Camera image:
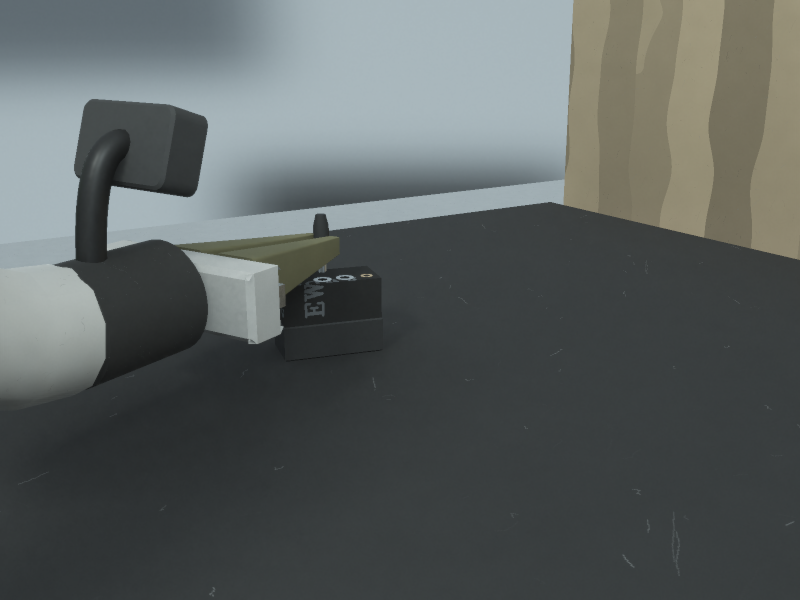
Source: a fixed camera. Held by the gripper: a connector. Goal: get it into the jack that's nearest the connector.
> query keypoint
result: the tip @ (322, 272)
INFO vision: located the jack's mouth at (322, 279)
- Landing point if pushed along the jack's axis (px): (322, 279)
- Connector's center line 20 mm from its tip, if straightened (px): (321, 241)
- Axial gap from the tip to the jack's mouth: 0.0049 m
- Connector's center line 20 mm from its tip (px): (321, 241)
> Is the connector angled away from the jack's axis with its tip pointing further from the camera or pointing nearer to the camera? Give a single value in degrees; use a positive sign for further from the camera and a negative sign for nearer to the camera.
0
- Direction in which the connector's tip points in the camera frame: [0.00, 0.96, 0.29]
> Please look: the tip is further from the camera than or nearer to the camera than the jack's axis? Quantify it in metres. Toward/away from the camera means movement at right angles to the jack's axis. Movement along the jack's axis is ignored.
Can't tell exactly from this view: probably between 0.0080 m nearer and 0.0020 m further. A closer look or another angle would help.
